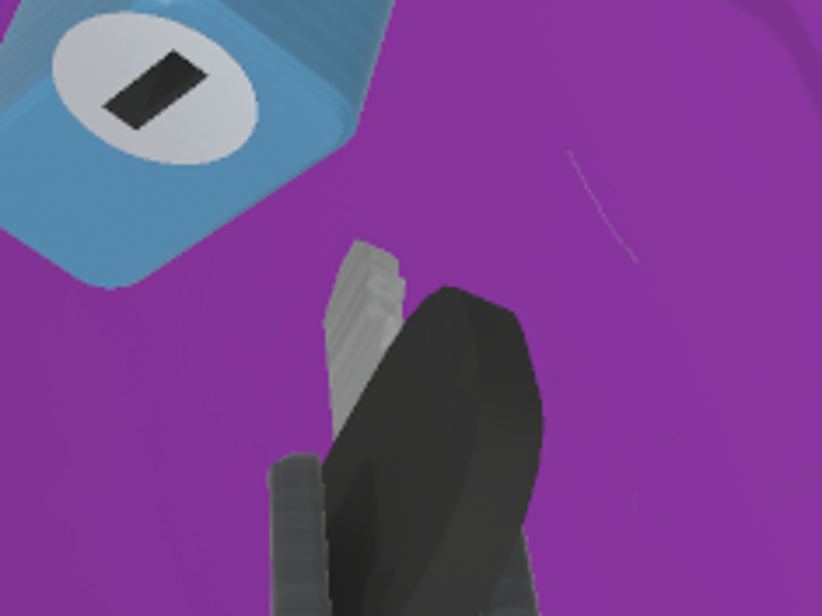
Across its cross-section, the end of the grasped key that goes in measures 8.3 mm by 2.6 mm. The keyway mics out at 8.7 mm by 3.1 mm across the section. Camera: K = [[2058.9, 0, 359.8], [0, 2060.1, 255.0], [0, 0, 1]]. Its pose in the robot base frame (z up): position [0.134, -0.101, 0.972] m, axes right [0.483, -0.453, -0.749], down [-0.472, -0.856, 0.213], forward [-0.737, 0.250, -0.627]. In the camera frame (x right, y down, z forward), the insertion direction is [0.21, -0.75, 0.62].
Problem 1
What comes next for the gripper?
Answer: Tilt the grasped key's rear end 8 degrees to the left and 28 degrees further from the camera, pivoting on its tip. Twist it 15 degrees clockwise, as seen from its rear end. Shift the grasped key 17 mm to the left and 8 mm nearer to the camera. Then guide it straight in.
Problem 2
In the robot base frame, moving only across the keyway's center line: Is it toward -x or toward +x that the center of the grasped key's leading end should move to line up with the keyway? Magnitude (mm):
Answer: +x, 3 mm
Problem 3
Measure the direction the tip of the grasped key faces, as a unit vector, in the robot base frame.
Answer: [-0.48, 0.63, -0.61]
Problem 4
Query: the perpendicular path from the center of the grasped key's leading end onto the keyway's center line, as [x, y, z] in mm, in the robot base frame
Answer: [3.2, 13.4, 13.3]
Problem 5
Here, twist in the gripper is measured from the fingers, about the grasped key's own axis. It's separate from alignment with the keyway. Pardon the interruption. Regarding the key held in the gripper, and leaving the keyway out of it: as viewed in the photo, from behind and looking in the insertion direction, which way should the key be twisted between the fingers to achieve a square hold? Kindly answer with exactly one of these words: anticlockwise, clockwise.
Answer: anticlockwise
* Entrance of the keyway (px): (154, 90)
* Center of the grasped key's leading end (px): (364, 260)
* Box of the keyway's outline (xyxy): [101, 48, 209, 130]
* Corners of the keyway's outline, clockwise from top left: (101, 105), (173, 48), (209, 75), (136, 130)
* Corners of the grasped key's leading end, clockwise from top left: (356, 238), (389, 253), (373, 281), (340, 267)
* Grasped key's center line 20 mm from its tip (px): (383, 403)
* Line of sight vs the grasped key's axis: 27 degrees
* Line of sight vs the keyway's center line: 49 degrees
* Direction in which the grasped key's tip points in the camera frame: [-0.06, -0.44, 0.90]
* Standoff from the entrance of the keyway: 2 mm
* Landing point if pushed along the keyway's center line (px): (369, 243)
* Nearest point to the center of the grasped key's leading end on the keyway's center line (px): (148, 107)
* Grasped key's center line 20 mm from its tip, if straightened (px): (298, 495)
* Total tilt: 29 degrees
